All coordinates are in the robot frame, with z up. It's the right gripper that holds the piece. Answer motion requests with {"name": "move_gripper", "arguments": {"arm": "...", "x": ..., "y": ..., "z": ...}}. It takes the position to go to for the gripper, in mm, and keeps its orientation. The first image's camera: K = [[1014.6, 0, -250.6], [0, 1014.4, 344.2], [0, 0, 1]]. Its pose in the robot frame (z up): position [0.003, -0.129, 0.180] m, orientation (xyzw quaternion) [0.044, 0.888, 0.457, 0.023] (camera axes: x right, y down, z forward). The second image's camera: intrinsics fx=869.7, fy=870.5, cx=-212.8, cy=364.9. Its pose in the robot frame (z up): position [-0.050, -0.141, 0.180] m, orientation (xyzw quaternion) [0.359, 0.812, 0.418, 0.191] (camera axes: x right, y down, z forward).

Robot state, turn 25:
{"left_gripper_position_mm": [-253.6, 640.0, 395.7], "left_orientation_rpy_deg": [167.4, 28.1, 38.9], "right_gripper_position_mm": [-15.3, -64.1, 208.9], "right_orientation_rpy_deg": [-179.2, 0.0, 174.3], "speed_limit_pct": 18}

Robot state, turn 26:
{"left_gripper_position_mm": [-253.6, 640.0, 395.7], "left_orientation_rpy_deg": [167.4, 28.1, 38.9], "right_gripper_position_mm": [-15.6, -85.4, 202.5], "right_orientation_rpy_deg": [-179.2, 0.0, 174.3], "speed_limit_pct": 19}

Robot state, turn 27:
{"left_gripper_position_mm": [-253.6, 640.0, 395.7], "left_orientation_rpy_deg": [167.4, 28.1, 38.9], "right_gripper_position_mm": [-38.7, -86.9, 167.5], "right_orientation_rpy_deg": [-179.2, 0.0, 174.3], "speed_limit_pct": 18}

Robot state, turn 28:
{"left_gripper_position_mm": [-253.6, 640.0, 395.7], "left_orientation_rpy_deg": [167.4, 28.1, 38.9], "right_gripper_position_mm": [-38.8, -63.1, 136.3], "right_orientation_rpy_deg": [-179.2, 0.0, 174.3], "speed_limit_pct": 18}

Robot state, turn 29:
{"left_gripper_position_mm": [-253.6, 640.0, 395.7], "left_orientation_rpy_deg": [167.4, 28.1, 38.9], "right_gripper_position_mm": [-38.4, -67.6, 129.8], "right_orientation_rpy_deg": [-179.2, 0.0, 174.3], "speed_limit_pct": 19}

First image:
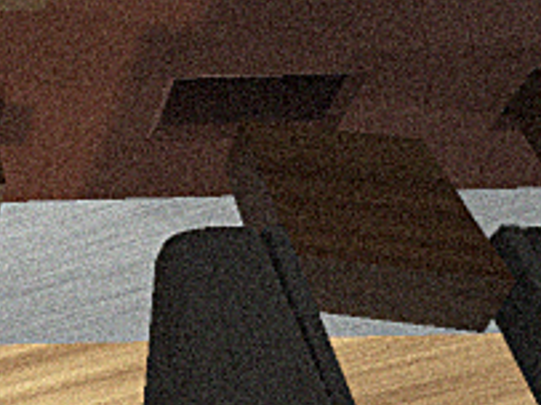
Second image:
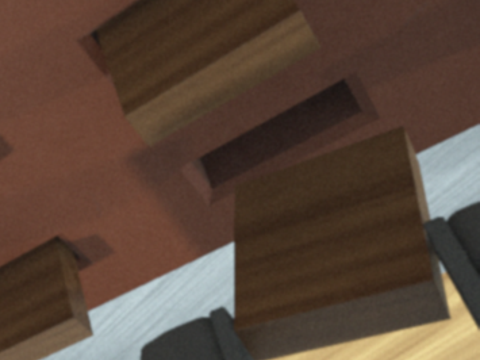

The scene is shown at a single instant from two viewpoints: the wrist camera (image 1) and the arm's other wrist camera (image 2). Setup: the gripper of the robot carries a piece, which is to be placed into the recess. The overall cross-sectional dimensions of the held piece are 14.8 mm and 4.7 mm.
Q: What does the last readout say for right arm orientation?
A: [-179.2, 0.0, 174.3]
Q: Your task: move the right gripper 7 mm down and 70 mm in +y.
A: {"name": "move_gripper", "arguments": {"arm": "right", "x": -38.4, "y": 2.4, "z": 122.8}}
